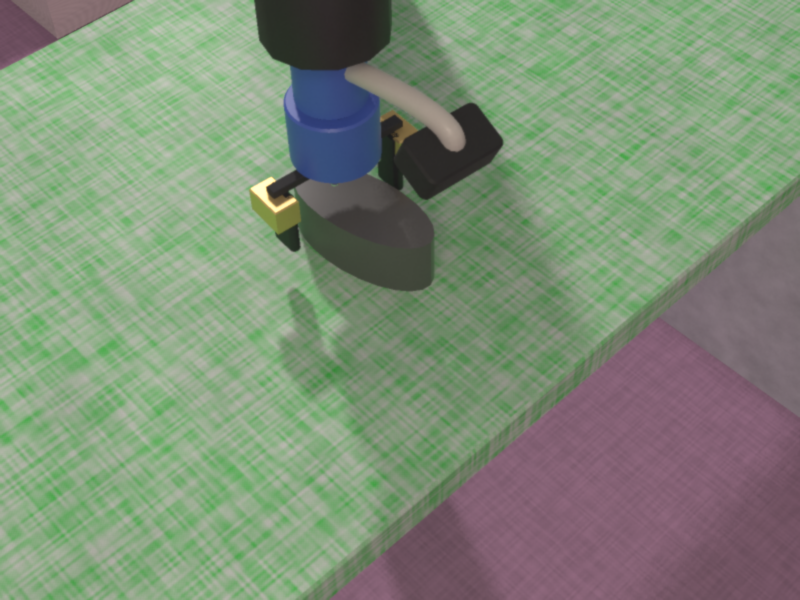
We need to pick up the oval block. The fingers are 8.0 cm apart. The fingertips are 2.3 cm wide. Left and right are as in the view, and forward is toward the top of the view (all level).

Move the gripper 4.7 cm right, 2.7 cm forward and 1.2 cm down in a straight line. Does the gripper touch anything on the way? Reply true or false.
true
